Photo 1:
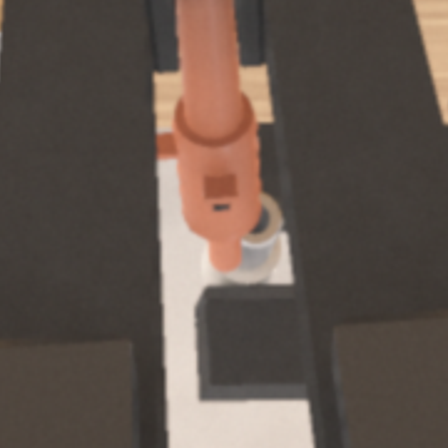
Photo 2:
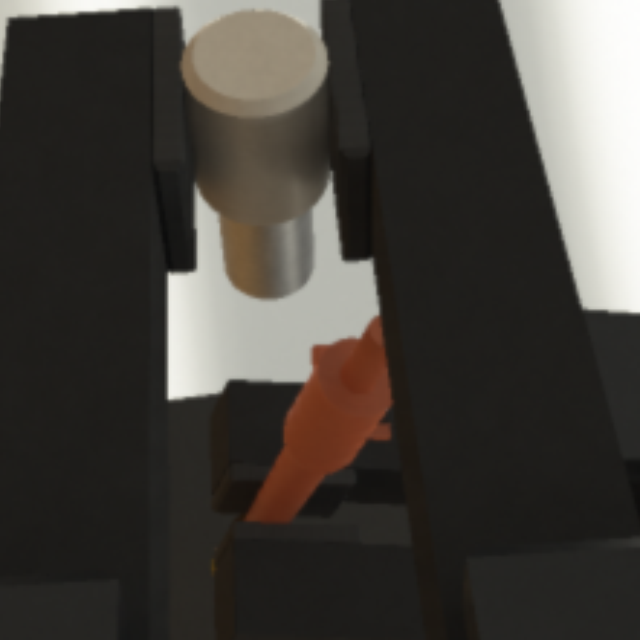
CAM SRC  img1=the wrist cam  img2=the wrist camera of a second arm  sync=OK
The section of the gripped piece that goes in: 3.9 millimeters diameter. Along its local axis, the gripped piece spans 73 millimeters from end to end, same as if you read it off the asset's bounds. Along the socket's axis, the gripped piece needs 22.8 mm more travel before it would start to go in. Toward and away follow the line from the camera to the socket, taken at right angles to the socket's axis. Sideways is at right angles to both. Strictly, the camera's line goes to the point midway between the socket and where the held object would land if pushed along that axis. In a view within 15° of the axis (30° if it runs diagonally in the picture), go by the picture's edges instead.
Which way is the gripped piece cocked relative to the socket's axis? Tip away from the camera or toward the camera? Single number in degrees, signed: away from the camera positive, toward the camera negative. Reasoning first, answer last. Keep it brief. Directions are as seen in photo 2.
Tip at (387, 331)
50 mm back along its center line: (274, 507)
If it were straight, that would be at (381, 552)
The difference has a component of 37.2 px away from the camera
At about 7.78 px/mm, that's 37.2 / 7.78 = 4.8 mm
Its rear end leans asin(4.8 / 50) = 6° that way, so its tip points toward the camera
Final answer: -6

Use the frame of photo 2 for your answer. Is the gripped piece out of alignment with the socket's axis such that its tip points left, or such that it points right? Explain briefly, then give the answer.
Tip at (387, 331)
50 mm back along its center line: (274, 507)
If it were straight, that would be at (381, 552)
The difference has a component of 105.7 px left
At about 8.05 px/mm, that's 105.7 / 8.05 = 13.1 mm
Its rear end leans asin(13.1 / 50) = 15° that way, so its tip points right
Final answer: right

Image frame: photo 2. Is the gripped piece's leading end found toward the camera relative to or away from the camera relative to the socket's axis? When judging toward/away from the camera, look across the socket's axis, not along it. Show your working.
Photo 2: tip at (387, 331), socket at (269, 263)
Photo 1: tip at (225, 257), socket at (254, 218)
Let g be the gap along the axis, d the offset away from photo 2's camera, and s the offset to the right in photo 2
s ≈ 10.7 mm
In photo 2 it looks 7.3 mm out along the axis: 0.57 g - 0.82 d + 0.06 s = 7.3
In photo 1 it looks -1.6 mm across the axis (right is positive): -0.87 d + 0.49 s = -1.6
Solving: g = 23.0 mm, d = 7.9 mm
Final answer: away

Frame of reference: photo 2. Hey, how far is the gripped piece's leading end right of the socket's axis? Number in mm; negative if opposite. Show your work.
Tip at (387, 331), socket at (269, 263)
Gap along the axis ≈ 22.8 mm
Pushed straight in, it lands at (391, 190)
Its miss has a component of 123.4 px right
Scale that way ≈ 11.57 px/mm
Offset = 123.4 / 11.57 = 10.7 mm
Final answer: 10.7
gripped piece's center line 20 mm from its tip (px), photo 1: (217, 158)
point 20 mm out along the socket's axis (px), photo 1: (272, 169)
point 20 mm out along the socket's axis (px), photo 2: (278, 386)
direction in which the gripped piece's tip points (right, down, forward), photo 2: [0.19, -0.62, -0.76]
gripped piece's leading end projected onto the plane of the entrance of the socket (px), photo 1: (209, 305)
